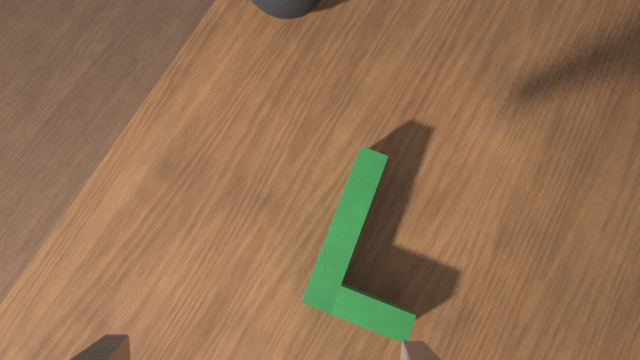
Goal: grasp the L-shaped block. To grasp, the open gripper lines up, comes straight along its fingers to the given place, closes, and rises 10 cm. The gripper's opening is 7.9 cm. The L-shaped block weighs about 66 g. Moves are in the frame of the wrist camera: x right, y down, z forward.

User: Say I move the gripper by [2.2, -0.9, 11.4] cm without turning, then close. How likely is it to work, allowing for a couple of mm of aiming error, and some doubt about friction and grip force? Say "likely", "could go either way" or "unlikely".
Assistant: unlikely

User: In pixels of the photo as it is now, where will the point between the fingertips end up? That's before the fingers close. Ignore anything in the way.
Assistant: [331, 254]

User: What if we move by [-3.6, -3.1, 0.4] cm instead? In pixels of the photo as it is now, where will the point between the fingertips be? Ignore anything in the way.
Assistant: [150, 250]

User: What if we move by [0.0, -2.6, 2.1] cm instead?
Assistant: [275, 256]
